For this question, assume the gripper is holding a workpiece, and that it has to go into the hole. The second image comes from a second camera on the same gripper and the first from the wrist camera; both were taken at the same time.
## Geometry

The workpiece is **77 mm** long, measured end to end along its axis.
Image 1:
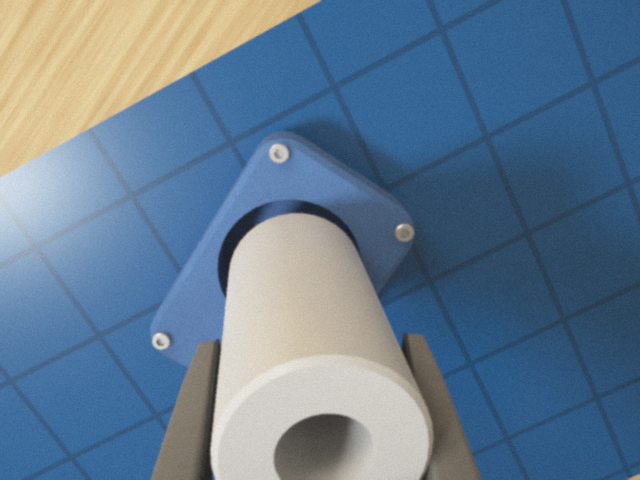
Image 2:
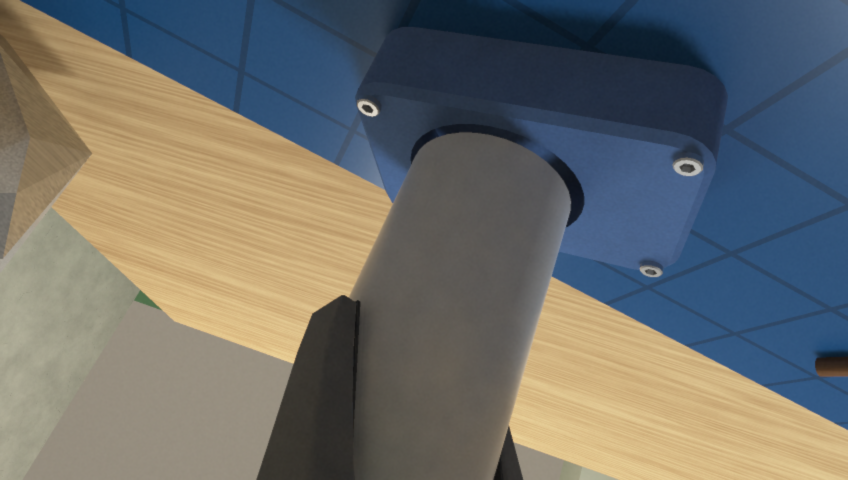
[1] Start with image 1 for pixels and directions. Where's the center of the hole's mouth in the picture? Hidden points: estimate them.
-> (290, 270)
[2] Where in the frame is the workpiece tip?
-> (295, 276)
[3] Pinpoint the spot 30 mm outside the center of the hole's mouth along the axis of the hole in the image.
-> (290, 311)
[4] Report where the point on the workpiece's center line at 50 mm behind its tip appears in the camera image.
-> (311, 370)
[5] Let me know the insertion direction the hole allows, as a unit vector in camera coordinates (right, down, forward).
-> [-0.05, -0.30, 0.95]
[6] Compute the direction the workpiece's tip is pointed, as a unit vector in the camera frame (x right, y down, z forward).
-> [-0.10, -0.35, 0.93]
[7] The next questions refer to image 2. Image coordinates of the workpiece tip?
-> (489, 191)
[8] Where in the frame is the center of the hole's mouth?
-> (494, 185)
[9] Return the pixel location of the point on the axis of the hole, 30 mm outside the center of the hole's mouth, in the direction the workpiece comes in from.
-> (454, 292)
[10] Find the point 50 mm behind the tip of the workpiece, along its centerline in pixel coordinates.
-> (417, 382)
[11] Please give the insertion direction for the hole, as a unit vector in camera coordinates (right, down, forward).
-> [0.34, -0.83, 0.44]
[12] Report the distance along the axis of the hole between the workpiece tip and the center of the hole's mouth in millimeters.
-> 3.3 mm
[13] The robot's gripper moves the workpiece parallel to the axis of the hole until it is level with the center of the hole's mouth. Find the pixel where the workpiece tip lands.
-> (493, 180)
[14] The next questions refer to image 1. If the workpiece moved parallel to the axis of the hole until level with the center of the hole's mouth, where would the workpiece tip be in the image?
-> (295, 272)
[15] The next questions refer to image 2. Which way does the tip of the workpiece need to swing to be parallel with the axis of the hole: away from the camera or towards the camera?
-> towards
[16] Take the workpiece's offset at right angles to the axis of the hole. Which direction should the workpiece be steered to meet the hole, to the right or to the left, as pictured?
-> It should be steered to the right.
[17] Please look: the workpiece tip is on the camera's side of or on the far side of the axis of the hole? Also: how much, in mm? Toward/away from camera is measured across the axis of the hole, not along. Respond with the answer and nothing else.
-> camera's side, 1.6 mm
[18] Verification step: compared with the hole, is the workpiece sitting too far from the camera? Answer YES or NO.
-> NO
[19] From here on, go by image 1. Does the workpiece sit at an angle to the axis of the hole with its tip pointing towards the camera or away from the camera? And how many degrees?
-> towards, 3°
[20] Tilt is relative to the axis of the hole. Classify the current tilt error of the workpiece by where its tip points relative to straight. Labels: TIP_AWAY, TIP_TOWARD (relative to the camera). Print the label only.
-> TIP_TOWARD
